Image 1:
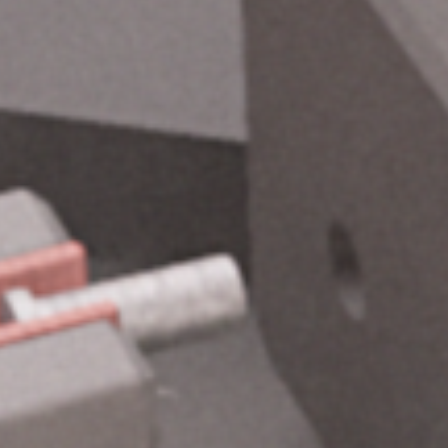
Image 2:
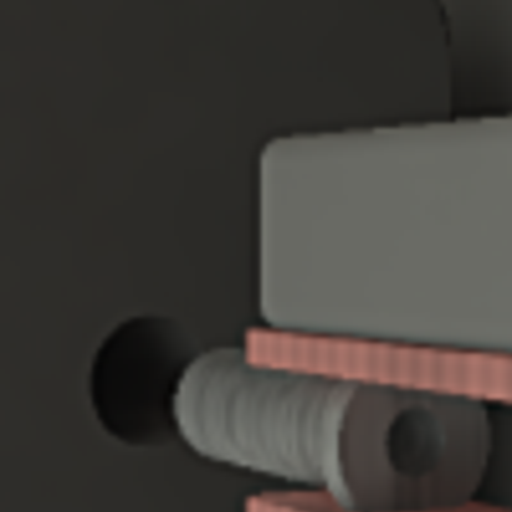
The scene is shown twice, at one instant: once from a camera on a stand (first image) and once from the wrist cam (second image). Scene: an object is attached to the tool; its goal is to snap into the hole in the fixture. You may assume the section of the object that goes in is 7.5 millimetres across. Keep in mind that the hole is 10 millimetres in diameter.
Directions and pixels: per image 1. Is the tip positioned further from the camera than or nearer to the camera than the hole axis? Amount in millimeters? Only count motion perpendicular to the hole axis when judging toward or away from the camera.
0.5 mm further
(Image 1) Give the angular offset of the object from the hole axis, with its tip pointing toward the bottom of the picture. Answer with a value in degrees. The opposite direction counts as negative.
0
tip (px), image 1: (232, 294)
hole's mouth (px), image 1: (346, 269)
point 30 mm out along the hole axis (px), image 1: (52, 339)
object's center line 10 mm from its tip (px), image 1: (134, 317)
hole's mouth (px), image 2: (150, 381)
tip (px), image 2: (225, 403)
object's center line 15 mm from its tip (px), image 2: (345, 427)
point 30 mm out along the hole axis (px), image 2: (375, 425)
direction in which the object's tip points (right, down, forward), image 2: [-0.42, 0.00, 0.91]
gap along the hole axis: 11.5 mm
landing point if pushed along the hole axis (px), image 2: (152, 387)
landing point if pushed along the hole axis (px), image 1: (344, 267)
